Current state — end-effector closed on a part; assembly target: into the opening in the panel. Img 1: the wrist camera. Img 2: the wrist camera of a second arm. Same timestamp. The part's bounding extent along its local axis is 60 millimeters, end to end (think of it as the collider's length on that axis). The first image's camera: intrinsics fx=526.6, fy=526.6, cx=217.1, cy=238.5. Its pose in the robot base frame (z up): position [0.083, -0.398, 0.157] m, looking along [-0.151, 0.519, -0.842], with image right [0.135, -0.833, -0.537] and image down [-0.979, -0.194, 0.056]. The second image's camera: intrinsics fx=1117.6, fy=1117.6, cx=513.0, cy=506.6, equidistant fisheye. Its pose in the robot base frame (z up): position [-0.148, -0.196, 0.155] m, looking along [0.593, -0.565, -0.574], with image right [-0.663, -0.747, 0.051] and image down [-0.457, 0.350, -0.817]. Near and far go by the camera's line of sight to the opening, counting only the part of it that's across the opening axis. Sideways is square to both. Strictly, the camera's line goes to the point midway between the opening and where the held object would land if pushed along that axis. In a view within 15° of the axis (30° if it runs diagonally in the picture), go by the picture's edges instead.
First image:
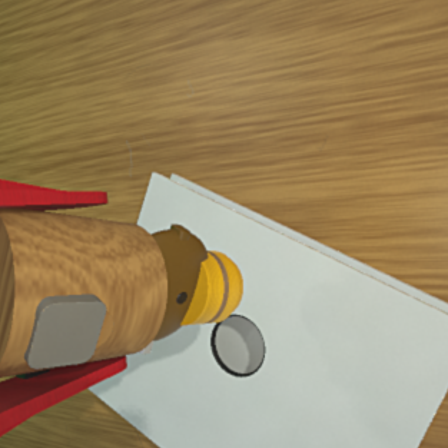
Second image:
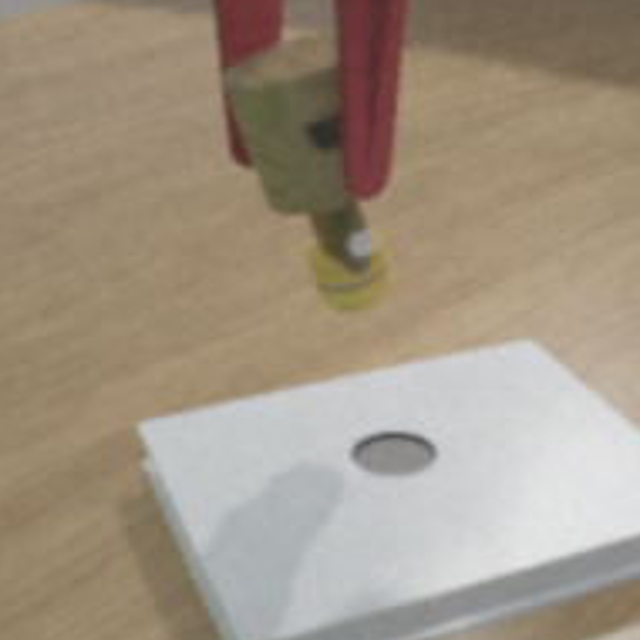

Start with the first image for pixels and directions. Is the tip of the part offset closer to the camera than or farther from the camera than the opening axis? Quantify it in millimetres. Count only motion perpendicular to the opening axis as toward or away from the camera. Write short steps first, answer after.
The first image: tip at (222, 286), opening at (237, 345)
The second image: tip at (358, 297), opening at (394, 453)
Let g be the gap along the axis, d the offset away from the first image's camera, and s the offset downward in the first image
s ≈ -16.9 mm
In the first image it looks -2.6 mm out along the axis: 0.55 g + 0.83 d + 0.08 s = -2.6
In the second image it looks 36.9 mm out along the axis: 0.84 g - 0.5 d - 0.2 s = 36.9
Solving: g = 28.0 mm, d = -20.0 mm
=> closer, 20.0 mm
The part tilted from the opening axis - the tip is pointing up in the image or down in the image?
down
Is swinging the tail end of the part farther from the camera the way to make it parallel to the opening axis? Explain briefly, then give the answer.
Tip at (222, 286)
50 mm back along its center line: (34, 289)
If it were straight, that would be at (69, 324)
The difference has a component of 30.9 px farther from the camera
At about 3.78 px/mm, that's 30.9 / 3.78 = 8.2 mm
Its tail end leans asin(8.2 / 50) = 9° that way, so its tip points closer to the camera
=> no
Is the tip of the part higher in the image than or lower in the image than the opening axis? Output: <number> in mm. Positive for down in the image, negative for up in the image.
-16.9
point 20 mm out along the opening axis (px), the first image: (200, 362)
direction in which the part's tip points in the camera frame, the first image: [0.71, 0.05, 0.71]
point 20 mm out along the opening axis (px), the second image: (393, 376)
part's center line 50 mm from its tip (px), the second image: (304, 102)
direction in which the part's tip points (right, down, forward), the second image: [0.16, 0.74, 0.65]
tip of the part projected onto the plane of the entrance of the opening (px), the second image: (360, 399)
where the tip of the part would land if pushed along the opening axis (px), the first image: (271, 274)
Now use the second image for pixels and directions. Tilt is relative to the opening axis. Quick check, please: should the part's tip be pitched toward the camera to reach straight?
Yes
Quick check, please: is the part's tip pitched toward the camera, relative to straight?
No
